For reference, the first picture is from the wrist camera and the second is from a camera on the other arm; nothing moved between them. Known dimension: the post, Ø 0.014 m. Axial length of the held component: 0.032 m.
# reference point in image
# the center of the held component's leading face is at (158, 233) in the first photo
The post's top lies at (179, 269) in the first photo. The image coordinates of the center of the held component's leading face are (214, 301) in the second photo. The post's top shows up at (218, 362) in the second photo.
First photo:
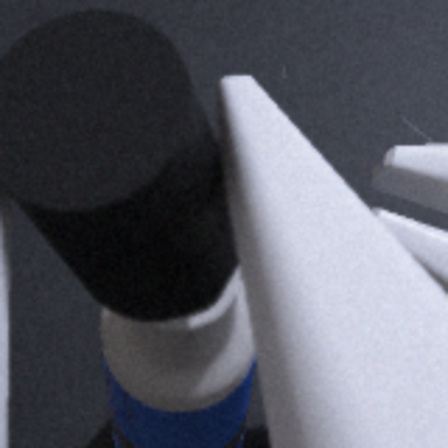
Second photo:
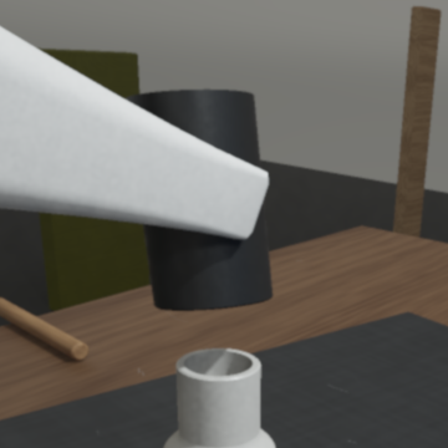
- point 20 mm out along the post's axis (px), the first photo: (179, 191)
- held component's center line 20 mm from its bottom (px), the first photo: (114, 159)
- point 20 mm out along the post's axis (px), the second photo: (217, 245)
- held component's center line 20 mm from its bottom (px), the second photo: (200, 176)
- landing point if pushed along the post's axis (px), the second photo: (215, 358)
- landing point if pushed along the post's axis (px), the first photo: (159, 270)
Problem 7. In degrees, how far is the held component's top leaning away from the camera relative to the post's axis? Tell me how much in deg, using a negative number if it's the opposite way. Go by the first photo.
-3.4
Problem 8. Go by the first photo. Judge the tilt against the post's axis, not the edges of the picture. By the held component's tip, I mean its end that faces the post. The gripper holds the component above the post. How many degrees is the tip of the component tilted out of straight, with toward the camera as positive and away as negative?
-3.4°
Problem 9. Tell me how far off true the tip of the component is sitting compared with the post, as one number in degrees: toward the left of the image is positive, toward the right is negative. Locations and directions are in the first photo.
-11.6°
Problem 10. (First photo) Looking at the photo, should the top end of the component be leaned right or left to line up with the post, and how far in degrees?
Right, 11.6°
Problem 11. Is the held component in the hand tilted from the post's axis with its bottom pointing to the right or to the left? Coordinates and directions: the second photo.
right
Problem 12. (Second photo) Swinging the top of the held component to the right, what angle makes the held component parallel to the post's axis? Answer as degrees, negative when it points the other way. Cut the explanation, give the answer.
5.5
